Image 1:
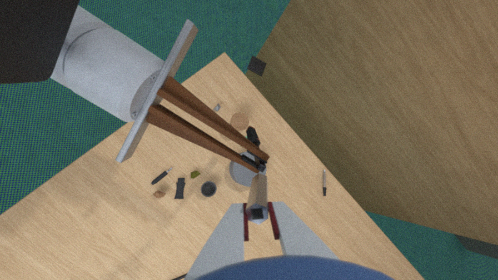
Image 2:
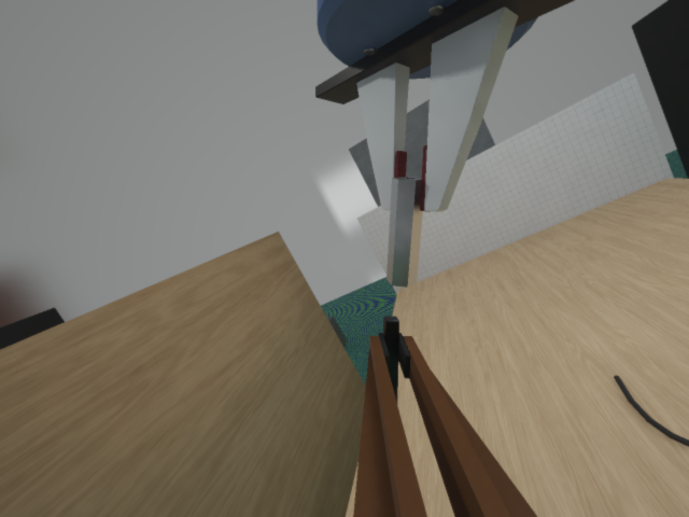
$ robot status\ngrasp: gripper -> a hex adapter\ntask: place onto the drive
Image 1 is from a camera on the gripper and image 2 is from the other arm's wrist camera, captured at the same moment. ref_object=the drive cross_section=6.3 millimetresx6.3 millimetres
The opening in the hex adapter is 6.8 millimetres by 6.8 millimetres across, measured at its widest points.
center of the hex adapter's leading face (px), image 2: [401, 281]
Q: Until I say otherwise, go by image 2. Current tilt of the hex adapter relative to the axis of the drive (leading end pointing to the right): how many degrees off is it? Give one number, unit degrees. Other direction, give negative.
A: -2
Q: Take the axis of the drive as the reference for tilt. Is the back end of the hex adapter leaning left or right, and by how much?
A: Right, 2°
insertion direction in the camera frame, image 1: [-0.06, -0.27, 0.96]
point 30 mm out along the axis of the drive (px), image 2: [392, 252]
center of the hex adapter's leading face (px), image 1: [260, 180]
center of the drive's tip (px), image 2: [391, 317]
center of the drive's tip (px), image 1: [261, 168]
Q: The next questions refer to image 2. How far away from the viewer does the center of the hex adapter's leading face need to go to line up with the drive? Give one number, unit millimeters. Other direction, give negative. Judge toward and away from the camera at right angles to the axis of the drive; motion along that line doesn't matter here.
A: +0.5
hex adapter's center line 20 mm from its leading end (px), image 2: [404, 238]
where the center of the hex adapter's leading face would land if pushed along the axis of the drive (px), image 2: [400, 318]
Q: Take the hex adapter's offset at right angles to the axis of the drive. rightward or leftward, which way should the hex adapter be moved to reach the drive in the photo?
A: leftward
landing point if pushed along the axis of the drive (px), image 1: [258, 171]
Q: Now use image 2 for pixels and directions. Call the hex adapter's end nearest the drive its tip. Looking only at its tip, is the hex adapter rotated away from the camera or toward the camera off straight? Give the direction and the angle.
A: Away from the camera, 10°
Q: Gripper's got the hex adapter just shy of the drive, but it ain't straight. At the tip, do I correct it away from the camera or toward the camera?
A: Toward
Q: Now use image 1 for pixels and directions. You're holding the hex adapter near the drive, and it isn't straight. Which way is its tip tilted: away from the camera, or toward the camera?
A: away
